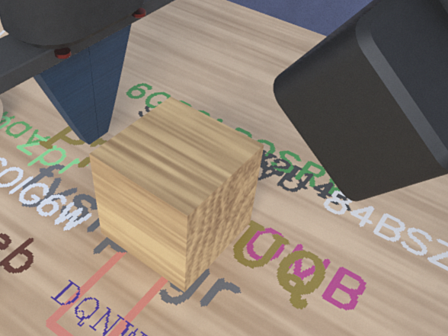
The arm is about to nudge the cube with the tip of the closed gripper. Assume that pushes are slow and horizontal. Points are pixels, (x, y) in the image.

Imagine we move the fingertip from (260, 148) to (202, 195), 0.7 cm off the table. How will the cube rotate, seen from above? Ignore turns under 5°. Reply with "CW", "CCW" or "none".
none
